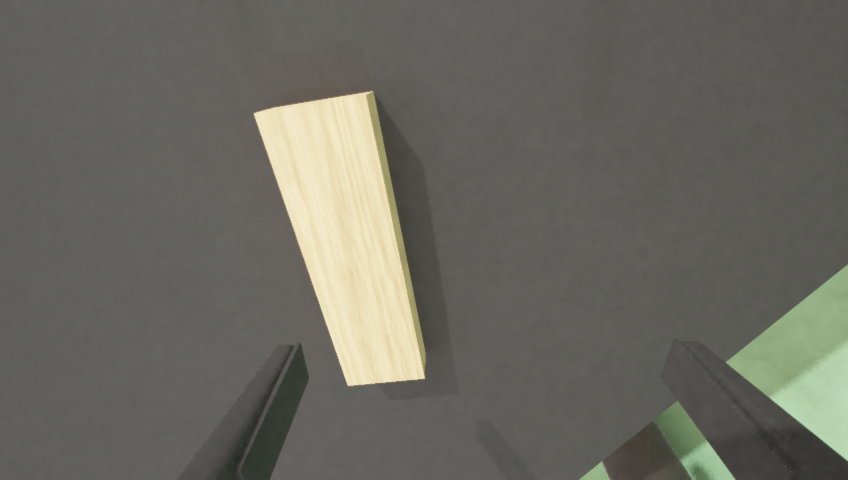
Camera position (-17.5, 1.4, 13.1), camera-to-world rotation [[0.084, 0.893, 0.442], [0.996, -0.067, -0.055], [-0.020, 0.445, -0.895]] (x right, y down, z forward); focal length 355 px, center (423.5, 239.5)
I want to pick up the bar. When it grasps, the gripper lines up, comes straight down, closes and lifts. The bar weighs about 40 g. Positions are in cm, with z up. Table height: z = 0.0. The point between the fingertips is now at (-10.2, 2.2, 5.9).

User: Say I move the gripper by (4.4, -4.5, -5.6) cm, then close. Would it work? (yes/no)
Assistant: yes
